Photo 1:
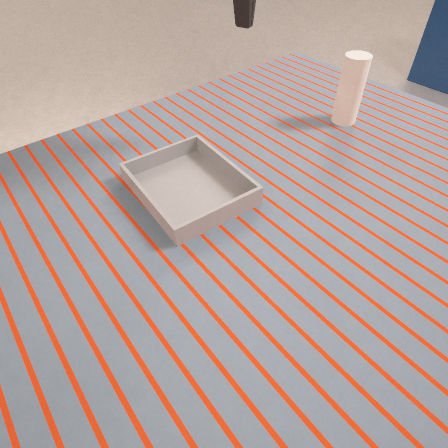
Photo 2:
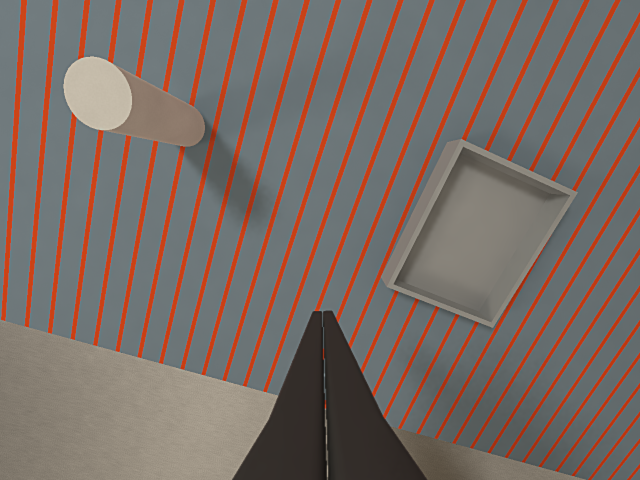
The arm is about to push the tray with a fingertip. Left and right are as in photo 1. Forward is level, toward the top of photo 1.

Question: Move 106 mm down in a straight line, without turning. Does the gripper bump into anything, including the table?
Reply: No
